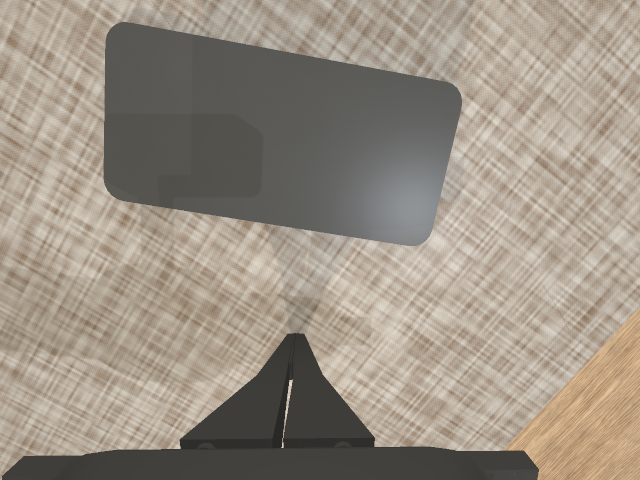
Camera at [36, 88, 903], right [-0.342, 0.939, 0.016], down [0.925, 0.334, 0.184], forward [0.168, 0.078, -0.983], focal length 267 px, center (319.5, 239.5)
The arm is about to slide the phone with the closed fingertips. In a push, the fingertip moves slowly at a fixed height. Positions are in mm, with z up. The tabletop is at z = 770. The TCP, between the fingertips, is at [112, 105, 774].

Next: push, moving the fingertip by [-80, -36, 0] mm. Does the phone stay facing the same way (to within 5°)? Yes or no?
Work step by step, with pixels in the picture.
The push goes from [296, 340] to [279, 170].
In the picture, it goes mostly up.
The center of mass is at [281, 145].
The push's line passes through the center of mass.
Pushing up, through the center of mass, slides it with almost no turn.
Answer: Yes
